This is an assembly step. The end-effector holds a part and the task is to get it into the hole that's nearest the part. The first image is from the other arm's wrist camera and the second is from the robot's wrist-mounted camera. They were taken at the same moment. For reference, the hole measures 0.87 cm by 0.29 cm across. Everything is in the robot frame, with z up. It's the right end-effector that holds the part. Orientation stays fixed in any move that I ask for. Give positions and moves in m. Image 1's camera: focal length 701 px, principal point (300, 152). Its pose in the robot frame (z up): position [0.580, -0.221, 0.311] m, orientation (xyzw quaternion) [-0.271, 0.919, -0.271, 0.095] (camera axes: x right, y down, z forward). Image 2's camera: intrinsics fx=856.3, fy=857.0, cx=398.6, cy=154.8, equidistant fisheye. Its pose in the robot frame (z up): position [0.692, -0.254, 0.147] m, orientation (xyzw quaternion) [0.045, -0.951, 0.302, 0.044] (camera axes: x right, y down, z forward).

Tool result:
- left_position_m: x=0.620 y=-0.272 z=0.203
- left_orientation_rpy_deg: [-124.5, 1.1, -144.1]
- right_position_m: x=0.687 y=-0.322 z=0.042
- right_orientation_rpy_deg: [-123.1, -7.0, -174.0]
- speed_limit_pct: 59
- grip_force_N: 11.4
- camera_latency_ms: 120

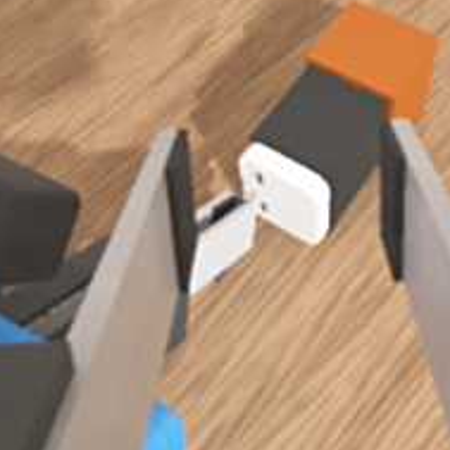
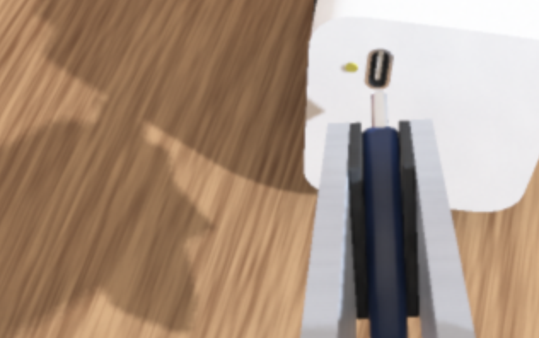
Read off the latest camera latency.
120 ms
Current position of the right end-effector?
x=0.687 y=-0.322 z=0.042
